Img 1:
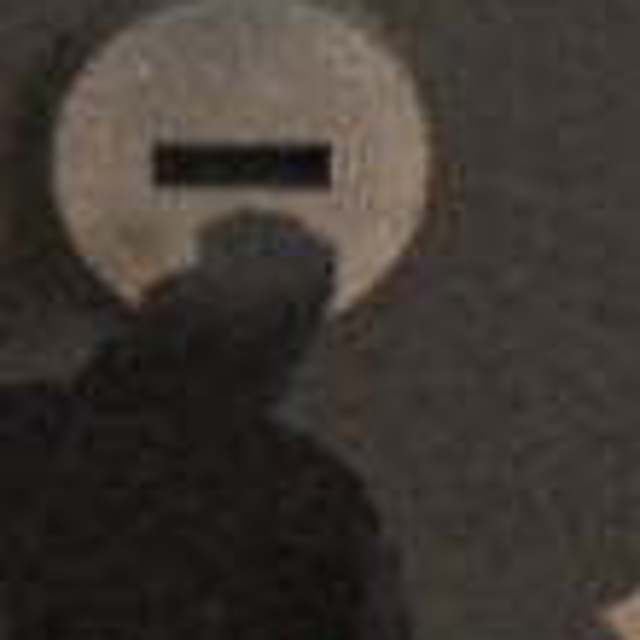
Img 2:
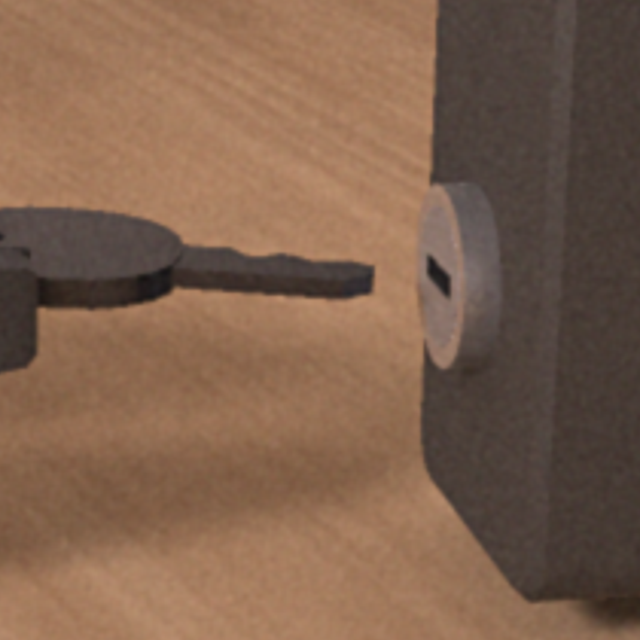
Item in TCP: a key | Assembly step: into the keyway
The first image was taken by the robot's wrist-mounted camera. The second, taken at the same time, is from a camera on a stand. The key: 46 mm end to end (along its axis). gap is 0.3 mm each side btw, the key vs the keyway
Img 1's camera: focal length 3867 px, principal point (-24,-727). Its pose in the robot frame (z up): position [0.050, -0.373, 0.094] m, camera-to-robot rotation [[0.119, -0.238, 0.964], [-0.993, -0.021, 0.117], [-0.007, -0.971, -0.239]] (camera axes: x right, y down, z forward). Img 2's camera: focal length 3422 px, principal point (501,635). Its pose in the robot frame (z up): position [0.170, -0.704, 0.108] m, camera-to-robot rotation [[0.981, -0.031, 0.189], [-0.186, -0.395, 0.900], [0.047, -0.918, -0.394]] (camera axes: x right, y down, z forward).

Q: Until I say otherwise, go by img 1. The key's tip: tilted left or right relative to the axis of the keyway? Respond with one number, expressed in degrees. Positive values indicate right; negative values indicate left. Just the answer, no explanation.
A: 17

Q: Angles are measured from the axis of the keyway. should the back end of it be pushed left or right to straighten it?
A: right

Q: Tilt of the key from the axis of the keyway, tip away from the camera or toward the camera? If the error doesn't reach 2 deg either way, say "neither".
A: away

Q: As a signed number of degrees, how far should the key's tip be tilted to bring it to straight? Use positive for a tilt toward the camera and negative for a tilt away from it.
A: +3°

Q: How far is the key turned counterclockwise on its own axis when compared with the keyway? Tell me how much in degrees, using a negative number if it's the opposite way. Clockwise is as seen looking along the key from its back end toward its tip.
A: 0
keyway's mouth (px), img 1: (240,165)
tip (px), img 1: (264,229)
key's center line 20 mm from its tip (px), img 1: (156,422)
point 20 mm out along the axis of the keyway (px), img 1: (259,364)
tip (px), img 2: (374,279)
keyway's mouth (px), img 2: (439,276)
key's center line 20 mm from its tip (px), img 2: (182,265)
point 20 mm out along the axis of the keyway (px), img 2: (253,284)
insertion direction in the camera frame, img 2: [0.96, -0.07, 0.28]
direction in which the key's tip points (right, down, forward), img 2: [1.00, 0.07, 0.02]
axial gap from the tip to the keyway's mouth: 7 mm
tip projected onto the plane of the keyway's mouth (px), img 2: (441,277)
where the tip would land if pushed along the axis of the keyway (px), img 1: (257,162)
